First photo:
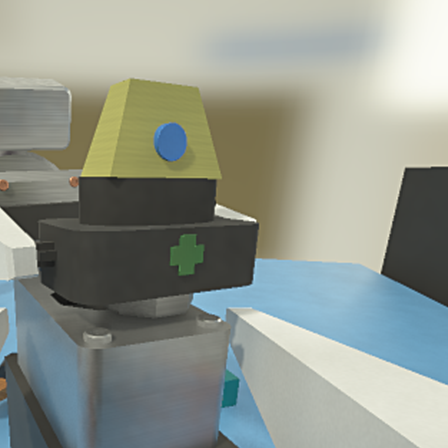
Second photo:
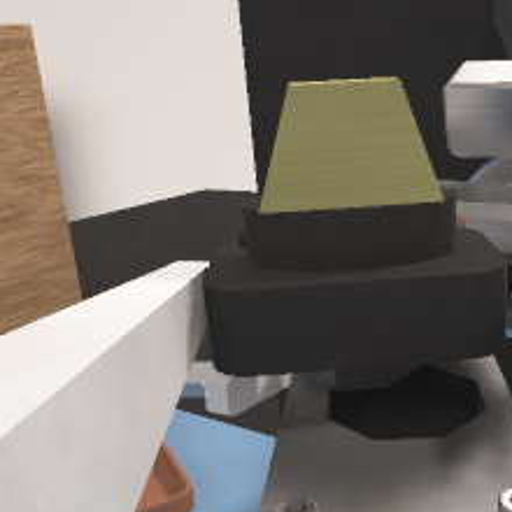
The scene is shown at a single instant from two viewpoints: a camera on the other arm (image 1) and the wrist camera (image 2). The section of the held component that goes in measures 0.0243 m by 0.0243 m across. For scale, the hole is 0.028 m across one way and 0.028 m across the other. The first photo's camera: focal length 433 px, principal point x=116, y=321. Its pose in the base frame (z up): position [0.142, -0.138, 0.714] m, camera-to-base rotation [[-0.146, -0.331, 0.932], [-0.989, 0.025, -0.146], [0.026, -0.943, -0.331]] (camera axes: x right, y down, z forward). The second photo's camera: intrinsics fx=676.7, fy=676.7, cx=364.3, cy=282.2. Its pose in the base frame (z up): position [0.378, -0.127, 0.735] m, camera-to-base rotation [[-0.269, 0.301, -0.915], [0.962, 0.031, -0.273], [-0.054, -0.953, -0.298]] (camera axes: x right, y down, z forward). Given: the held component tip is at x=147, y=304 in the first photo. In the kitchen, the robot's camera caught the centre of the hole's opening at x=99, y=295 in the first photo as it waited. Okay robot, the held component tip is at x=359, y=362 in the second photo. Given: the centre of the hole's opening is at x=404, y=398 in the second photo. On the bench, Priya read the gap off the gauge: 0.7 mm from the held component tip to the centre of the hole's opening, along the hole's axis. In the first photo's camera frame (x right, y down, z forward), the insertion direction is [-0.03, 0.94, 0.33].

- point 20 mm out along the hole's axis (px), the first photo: x=100, y=229
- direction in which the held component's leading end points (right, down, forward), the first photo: [-0.01, 0.95, 0.31]
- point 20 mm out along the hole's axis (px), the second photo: x=400, y=294
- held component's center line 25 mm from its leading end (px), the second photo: x=352, y=244
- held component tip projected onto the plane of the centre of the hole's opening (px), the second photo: x=359, y=365
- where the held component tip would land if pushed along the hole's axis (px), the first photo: x=147, y=307
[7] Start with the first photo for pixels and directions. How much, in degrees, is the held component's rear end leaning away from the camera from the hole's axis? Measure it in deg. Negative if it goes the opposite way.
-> 1
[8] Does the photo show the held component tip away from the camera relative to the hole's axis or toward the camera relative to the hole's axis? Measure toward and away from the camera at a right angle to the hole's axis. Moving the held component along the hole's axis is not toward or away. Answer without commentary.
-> toward
